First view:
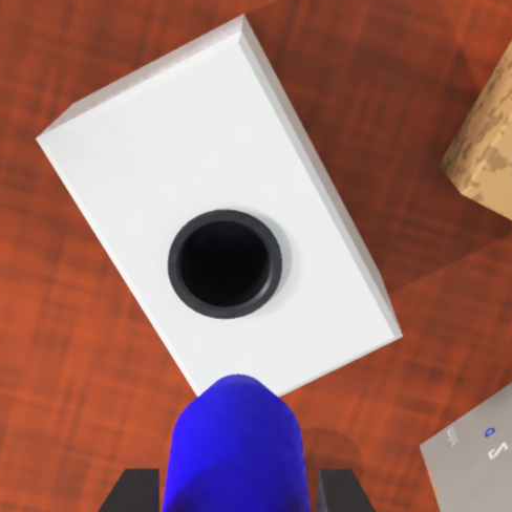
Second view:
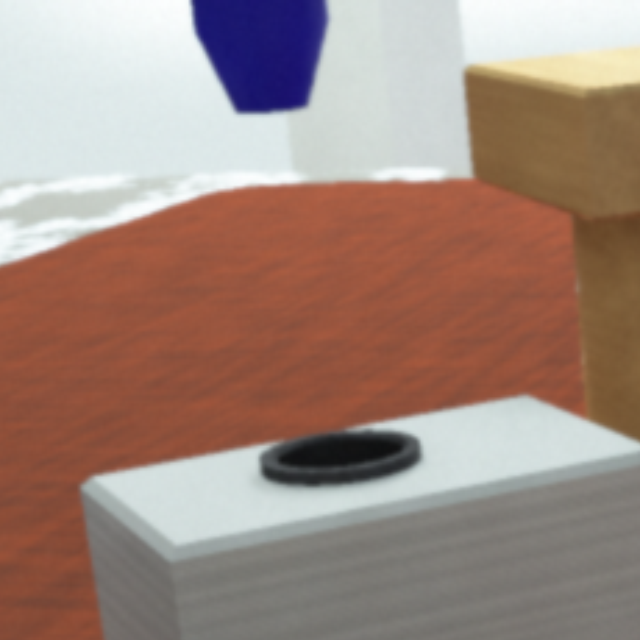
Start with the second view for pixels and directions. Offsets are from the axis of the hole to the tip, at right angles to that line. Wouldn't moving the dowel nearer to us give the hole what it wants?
No
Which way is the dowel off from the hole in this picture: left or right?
left
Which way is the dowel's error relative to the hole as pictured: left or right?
Left
